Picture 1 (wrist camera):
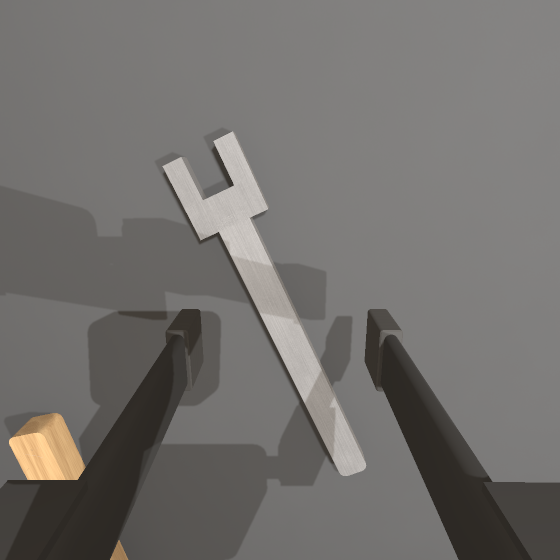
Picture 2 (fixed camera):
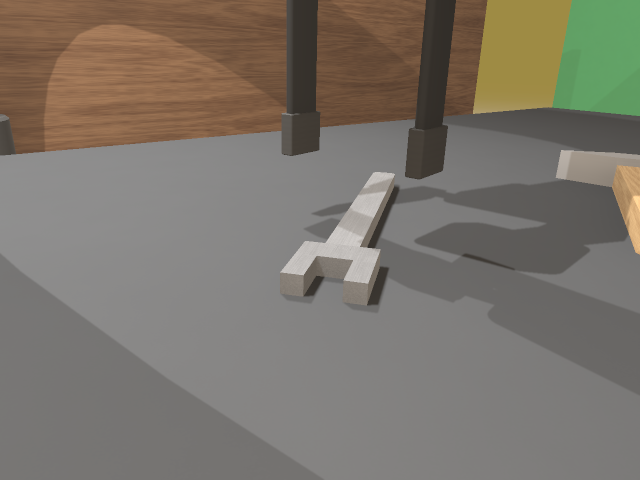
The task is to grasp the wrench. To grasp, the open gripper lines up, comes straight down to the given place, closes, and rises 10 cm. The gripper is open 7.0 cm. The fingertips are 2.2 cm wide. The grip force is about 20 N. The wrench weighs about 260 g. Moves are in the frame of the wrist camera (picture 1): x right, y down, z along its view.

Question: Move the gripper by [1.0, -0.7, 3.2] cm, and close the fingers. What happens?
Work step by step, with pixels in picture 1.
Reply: Open fingertips: [234, 312] and [371, 312]
Their height above the table: 0.5 cm
Way in: clear.
The fingers overlap it by 0.5 cm from their tips.
Width at the pads: 2.4 cm
Once gripped, the pads press on it head-on.
Weight: about 260 g
Center of mass: [278, 313], 0.0 cm horizontally from the middle of where it's gripped
The pads can hold that.
Answer: It's held firmly, and lifts cleanly.
